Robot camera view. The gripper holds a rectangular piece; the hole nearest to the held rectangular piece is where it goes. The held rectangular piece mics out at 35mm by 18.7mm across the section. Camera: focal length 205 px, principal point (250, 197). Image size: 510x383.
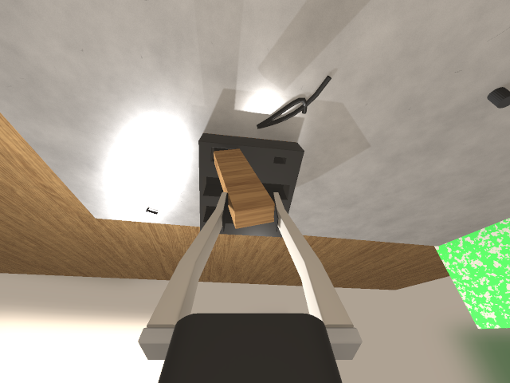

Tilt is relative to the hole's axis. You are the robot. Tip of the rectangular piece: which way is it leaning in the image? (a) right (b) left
b
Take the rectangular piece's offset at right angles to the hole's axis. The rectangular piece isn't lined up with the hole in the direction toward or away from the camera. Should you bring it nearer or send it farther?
Farther
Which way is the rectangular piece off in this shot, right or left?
It's off to the right.
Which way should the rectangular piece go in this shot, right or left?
It should go left.
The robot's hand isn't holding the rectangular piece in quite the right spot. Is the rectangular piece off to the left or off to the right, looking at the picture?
It's off to the right.
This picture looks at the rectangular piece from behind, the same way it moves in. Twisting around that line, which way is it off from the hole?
Counterclockwise.
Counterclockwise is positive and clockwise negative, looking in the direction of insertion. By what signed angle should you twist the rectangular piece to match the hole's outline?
-6°
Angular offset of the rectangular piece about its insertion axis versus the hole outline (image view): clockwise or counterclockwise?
counterclockwise
